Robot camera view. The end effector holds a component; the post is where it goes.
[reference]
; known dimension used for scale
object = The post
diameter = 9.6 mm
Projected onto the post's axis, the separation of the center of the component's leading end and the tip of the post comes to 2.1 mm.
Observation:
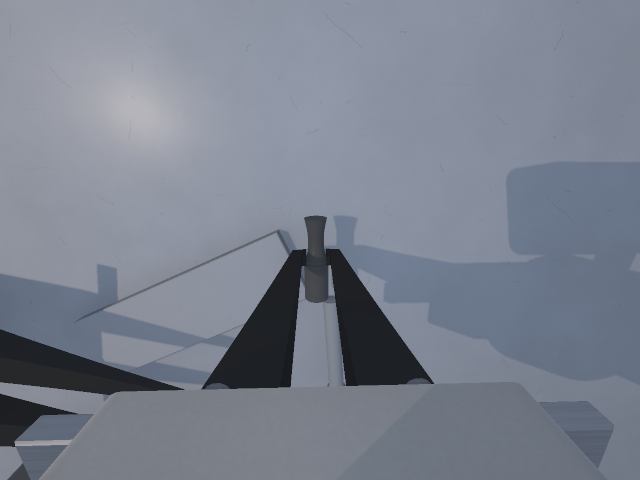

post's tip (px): (330, 299)
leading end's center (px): (316, 297)
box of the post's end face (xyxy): [322, 295, 338, 303]
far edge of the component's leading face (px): (316, 291)
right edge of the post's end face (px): (338, 298)
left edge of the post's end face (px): (322, 300)
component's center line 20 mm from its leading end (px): (316, 265)
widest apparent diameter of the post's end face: 16 px
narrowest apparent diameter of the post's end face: 8 px
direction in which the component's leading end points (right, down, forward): [0.01, 0.96, 0.29]
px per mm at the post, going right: 1.7
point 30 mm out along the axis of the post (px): (327, 251)
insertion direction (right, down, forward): [0.07, 0.95, 0.29]
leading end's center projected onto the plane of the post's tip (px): (317, 300)
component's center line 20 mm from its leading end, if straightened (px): (314, 265)
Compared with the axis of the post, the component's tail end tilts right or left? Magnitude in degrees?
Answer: 3.3 degrees right
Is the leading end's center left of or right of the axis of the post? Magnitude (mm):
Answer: 8.1 mm left
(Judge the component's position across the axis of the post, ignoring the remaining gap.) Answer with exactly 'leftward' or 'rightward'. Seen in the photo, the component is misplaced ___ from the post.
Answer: leftward
